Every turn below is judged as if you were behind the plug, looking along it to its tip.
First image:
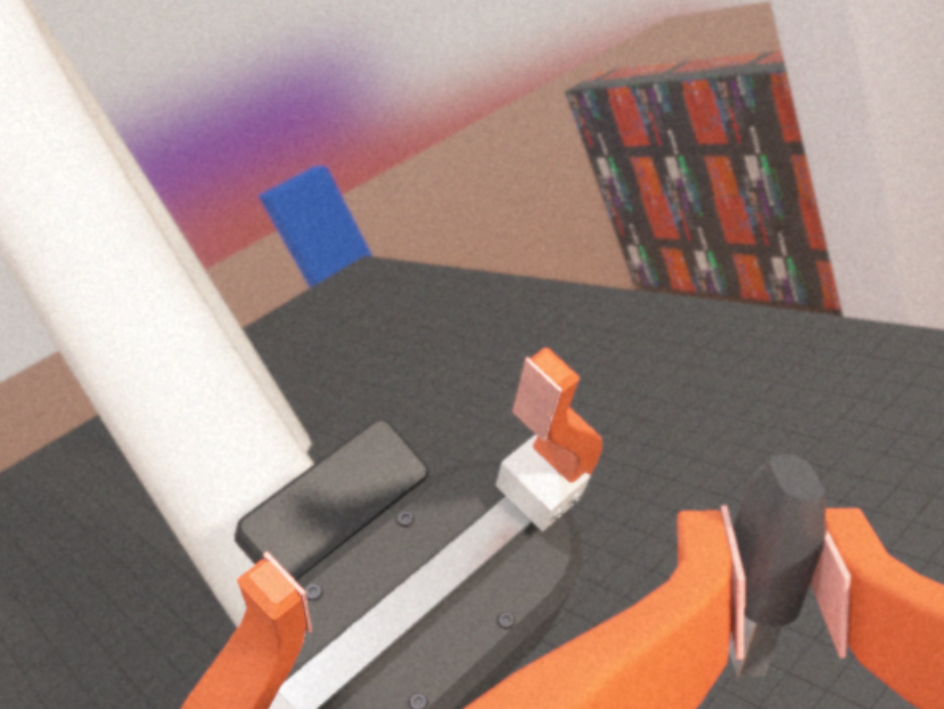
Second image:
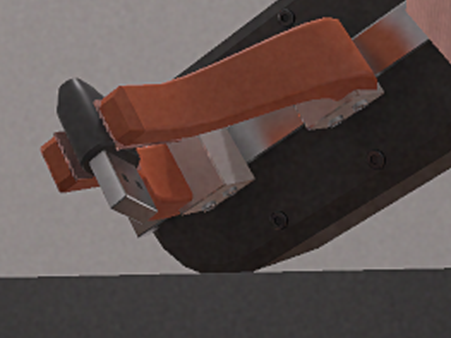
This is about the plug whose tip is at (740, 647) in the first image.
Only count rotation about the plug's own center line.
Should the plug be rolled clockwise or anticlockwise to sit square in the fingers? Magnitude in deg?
clockwise, 11°

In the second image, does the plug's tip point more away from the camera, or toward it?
toward

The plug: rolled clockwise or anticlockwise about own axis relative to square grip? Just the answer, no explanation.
anticlockwise
